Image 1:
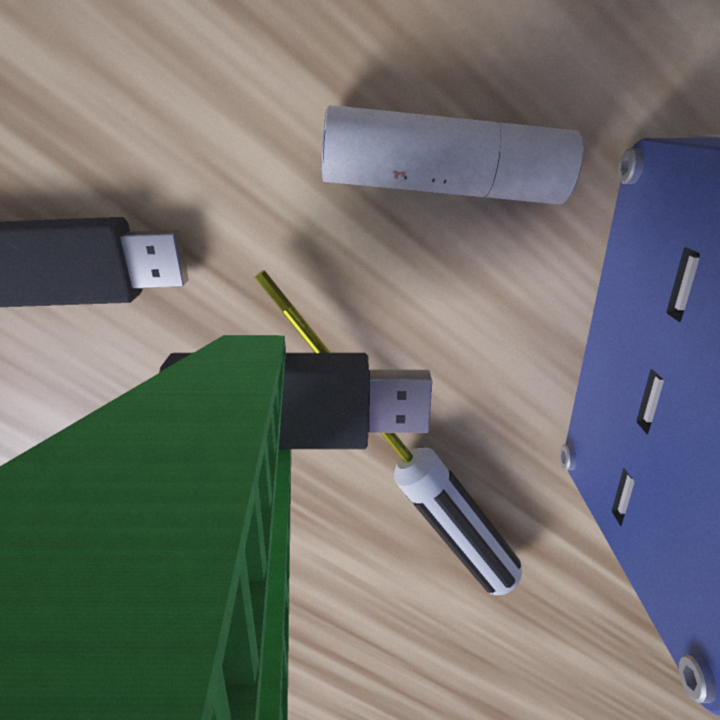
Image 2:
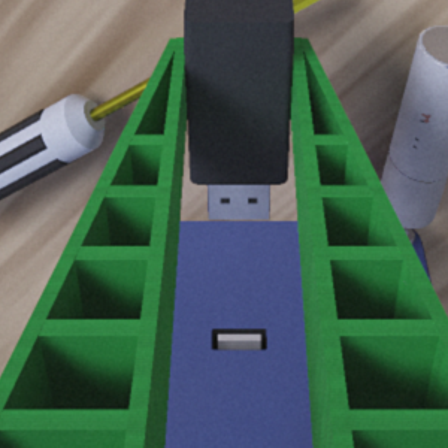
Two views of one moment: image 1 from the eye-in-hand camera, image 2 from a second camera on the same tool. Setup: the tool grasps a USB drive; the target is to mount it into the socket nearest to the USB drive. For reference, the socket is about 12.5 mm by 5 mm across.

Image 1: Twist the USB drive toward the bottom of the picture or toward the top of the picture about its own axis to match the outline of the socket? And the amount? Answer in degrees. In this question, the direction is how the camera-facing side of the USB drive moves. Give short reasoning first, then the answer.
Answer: Across its tip, its midline runs from (427, 427) to (431, 374)
Matched to the socket, that would run from (427, 427) to (431, 374)
So it's rolled about 0°
=> 0°
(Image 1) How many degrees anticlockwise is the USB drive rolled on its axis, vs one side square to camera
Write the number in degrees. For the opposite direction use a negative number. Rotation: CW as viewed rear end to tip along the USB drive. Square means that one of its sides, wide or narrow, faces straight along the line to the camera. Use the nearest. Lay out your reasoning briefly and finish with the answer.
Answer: Across its tip, its midline runs from (427, 427) to (431, 374)
Square to the camera, that would run from (429, 432) to (429, 371)
So it's rolled about 31° clockwise
=> -31
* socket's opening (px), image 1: (649, 401)
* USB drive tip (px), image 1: (429, 401)
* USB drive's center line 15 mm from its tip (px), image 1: (352, 401)
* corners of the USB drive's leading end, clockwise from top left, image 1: (429, 369), (432, 380), (428, 433), (426, 421)
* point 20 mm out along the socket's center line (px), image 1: (547, 401)
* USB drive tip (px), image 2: (238, 210)
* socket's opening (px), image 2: (239, 339)
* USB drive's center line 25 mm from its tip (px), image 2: (238, 118)
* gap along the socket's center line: 43.1 mm
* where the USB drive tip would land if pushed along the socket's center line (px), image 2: (238, 339)
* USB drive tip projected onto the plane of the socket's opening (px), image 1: (649, 402)
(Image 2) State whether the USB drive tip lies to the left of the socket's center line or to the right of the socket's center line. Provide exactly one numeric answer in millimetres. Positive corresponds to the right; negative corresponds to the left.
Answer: -0.1
